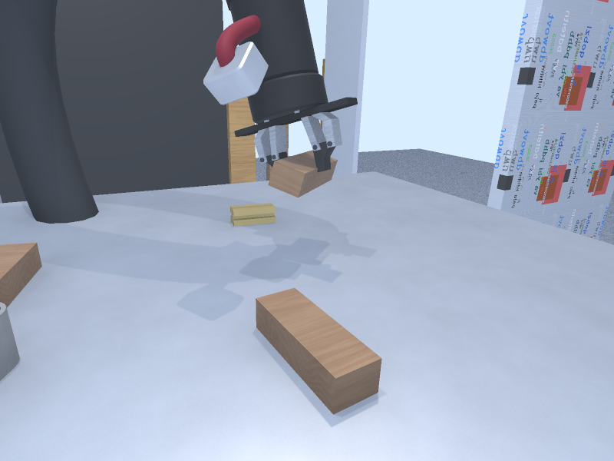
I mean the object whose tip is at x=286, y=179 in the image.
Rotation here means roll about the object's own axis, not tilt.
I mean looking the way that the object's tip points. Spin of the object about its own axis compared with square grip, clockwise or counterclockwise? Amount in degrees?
32 degrees counterclockwise
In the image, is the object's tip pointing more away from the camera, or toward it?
Toward
